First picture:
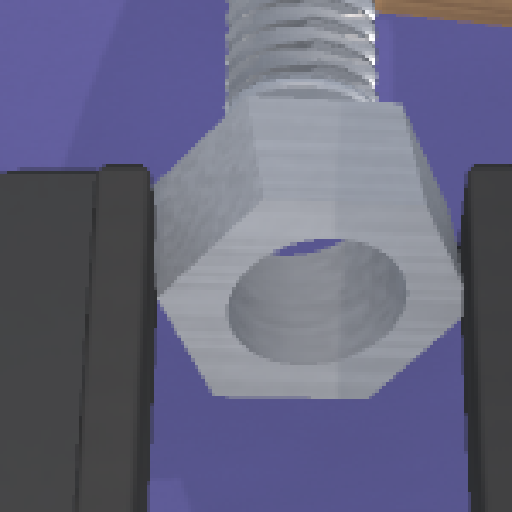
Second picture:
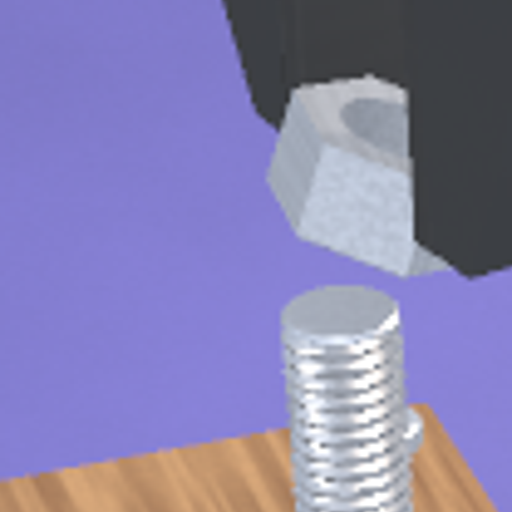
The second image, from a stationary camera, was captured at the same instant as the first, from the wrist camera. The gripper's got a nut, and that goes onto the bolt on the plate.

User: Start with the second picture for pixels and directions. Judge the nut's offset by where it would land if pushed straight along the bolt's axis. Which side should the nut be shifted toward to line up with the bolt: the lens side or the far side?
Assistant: the lens side
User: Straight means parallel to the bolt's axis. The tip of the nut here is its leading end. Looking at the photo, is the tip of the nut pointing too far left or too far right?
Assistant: It's pointing too far left.
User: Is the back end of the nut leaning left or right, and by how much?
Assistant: Right, 20°
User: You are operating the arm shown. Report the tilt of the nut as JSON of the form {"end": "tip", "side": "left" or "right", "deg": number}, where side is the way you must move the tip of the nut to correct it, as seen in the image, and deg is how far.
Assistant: {"end": "tip", "side": "right", "deg": 20}
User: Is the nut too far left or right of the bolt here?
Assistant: right
